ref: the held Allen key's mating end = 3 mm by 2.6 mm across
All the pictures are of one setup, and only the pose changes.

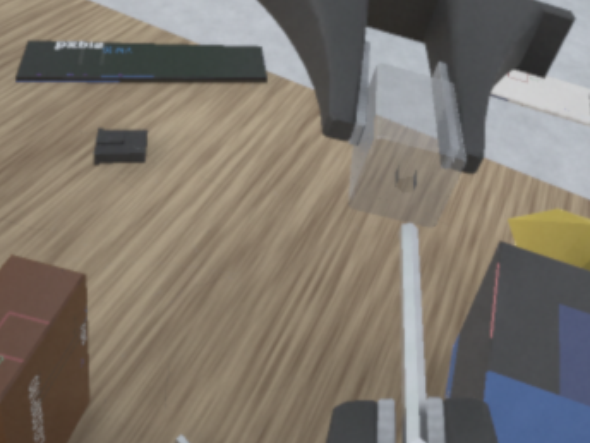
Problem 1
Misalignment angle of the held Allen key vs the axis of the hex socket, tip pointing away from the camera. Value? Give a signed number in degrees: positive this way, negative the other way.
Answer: 0

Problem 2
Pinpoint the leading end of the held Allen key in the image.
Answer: [408, 228]

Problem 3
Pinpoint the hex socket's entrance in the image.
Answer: [406, 184]

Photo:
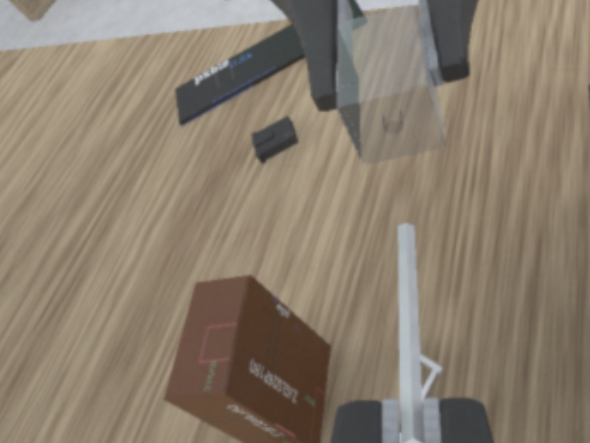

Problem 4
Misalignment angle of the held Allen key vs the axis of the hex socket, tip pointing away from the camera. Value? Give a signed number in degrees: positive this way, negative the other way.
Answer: 10

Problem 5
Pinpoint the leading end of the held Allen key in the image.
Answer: [406, 228]

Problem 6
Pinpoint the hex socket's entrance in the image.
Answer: [393, 127]

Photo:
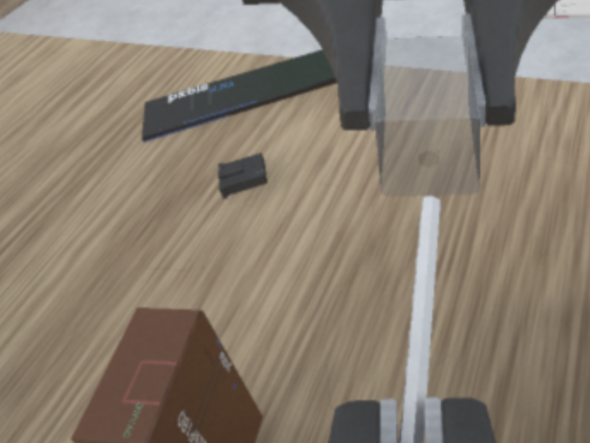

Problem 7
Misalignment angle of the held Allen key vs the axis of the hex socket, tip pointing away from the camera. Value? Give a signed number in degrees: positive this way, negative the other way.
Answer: -11

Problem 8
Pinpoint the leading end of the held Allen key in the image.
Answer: [431, 200]

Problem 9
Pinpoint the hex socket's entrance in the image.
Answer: [428, 159]

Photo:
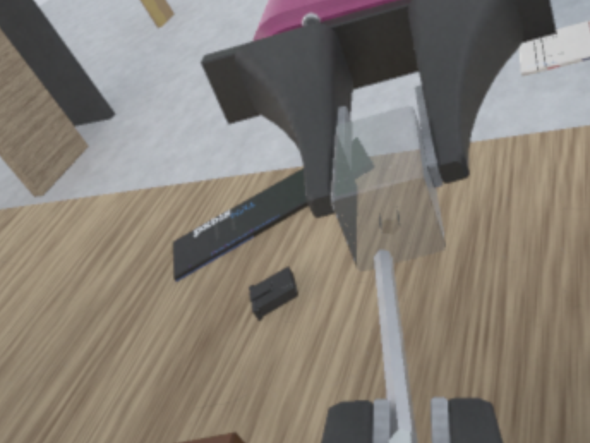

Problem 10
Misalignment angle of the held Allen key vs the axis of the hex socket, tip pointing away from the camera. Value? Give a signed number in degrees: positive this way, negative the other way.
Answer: 6

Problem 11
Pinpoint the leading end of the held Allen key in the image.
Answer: [383, 256]

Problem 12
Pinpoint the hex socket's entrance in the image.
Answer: [389, 226]

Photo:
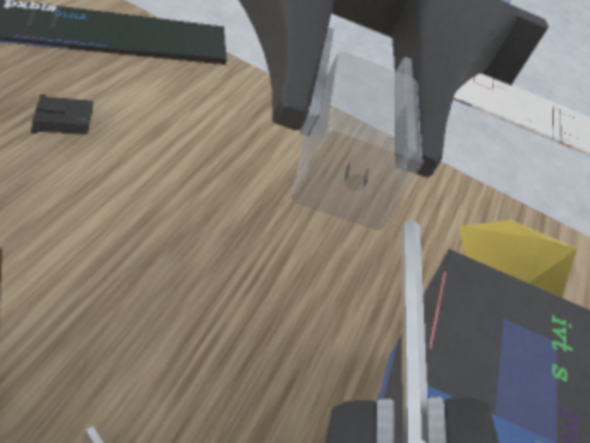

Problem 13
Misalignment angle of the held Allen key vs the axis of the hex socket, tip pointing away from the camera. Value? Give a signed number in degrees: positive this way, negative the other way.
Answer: -1

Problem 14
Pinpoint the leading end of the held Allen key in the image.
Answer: [410, 226]

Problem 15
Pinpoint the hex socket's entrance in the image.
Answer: [356, 182]

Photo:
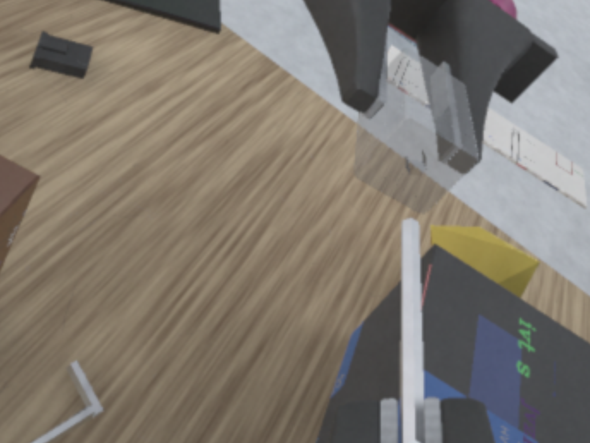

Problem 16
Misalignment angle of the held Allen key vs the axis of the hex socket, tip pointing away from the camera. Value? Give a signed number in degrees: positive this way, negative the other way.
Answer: -2

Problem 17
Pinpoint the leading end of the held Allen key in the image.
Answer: [409, 223]

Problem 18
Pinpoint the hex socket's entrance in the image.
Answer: [416, 168]

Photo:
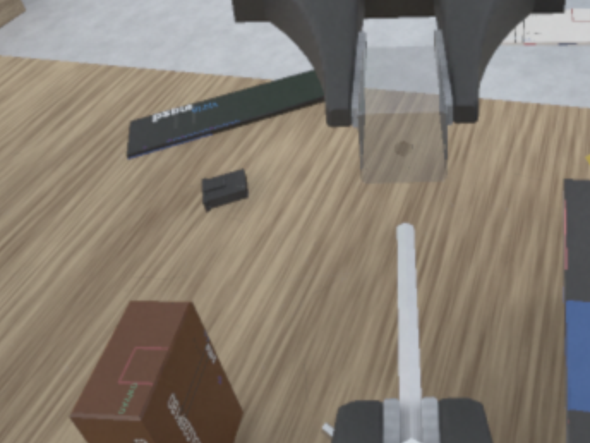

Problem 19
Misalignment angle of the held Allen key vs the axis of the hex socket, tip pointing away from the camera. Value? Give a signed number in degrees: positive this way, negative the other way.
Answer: 0

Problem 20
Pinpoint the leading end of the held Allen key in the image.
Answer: [405, 228]

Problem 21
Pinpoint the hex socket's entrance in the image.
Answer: [403, 148]
